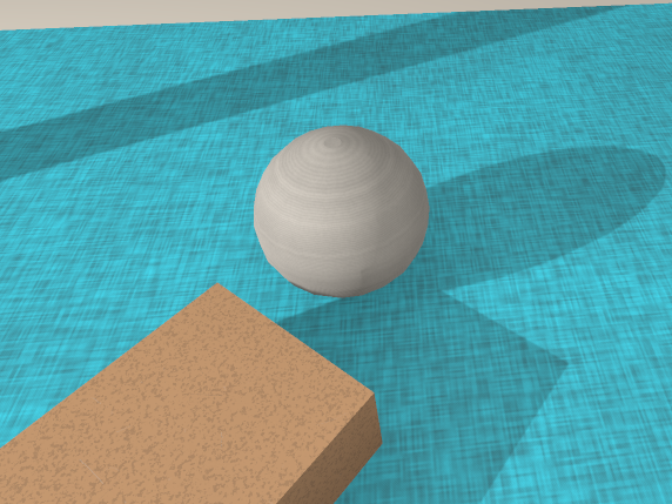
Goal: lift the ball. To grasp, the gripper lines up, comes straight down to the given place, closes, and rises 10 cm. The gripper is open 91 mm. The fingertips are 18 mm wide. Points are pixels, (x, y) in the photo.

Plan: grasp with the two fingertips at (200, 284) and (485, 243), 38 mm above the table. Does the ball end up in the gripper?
No
